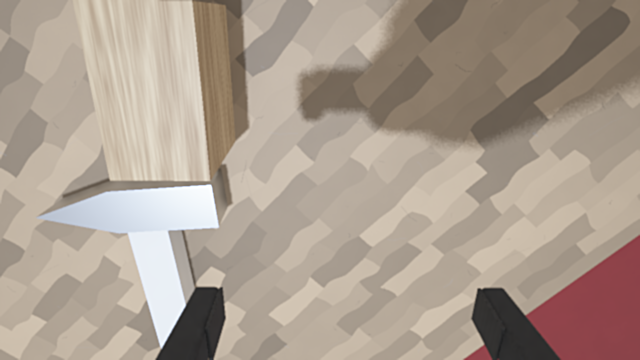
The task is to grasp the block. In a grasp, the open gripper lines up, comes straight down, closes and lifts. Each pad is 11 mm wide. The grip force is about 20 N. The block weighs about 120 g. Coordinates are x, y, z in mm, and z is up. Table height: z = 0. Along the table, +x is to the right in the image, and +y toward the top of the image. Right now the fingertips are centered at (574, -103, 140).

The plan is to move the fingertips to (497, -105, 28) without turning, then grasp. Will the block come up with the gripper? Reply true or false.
false
